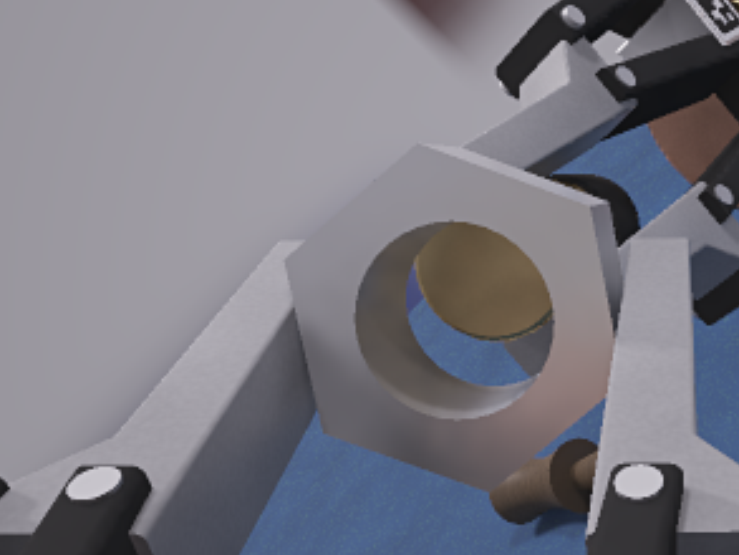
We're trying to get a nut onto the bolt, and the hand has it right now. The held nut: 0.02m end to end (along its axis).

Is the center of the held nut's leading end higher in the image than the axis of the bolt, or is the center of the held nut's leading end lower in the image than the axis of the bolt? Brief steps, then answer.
Leading end at [491, 301], bolt at [491, 263]
Gap along the axis ≈ 4.2 mm
Pushed straight on, it lands at [498, 297]
Its miss has a component of 34.2 px down in the image
Scale that way ≈ 6.75 px/mm
Offset = 34.2 / 6.75 = 5.1 mm
=> lower
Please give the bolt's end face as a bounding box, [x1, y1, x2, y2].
[418, 189, 564, 336]
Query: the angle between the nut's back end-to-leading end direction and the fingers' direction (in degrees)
26
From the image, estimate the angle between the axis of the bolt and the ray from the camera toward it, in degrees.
14
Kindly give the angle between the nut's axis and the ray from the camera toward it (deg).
15
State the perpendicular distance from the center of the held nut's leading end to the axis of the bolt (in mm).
5.2
